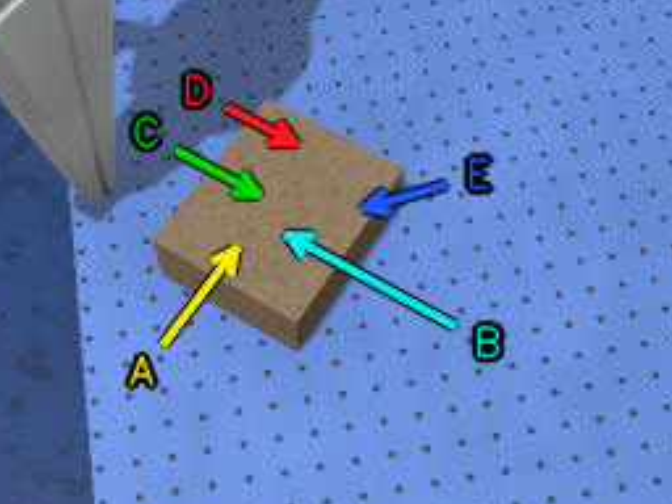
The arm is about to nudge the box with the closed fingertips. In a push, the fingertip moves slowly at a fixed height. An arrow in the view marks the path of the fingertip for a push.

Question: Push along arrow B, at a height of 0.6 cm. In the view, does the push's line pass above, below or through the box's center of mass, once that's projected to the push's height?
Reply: Through it

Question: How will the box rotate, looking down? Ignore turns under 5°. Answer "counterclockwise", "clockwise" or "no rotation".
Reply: no rotation
